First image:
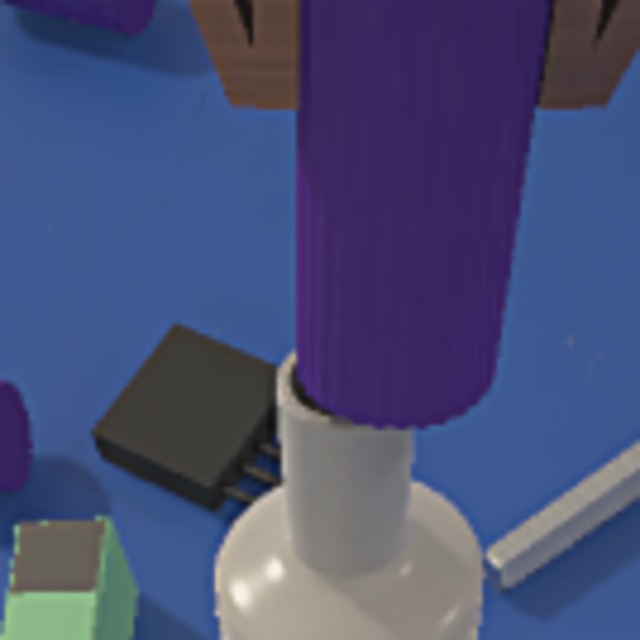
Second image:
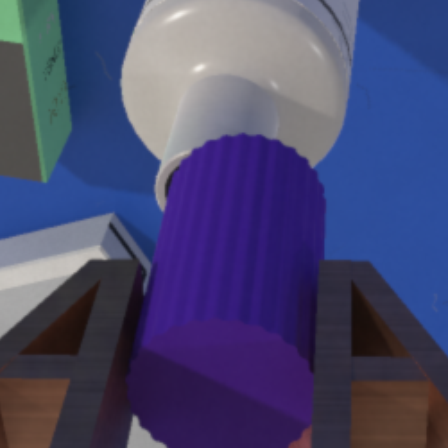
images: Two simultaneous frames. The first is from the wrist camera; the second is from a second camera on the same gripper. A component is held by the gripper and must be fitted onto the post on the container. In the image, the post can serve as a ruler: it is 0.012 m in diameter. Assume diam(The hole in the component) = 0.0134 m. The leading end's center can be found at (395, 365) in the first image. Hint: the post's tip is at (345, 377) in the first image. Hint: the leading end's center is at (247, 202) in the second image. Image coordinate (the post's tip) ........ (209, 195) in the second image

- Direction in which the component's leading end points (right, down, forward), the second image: [0.01, -0.59, 0.81]
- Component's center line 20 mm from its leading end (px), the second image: (232, 314)

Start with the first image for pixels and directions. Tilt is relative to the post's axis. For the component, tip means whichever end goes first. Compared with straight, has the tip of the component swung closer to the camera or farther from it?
closer

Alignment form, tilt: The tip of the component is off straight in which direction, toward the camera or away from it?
The tip is off straight by 4° toward the camera.
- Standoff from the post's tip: 0.8 mm

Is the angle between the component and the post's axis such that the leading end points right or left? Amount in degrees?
3° left

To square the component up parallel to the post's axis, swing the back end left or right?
Left
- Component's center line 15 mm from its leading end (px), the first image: (411, 158)
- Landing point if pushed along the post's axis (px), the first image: (395, 374)
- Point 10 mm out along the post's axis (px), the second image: (195, 252)
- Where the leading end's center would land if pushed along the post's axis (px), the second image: (248, 197)
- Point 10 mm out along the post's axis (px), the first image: (344, 253)

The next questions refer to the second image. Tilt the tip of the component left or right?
Right

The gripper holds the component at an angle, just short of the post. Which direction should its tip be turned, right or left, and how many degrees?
Right, 2 degrees

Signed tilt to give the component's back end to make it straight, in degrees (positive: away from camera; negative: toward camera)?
+4°
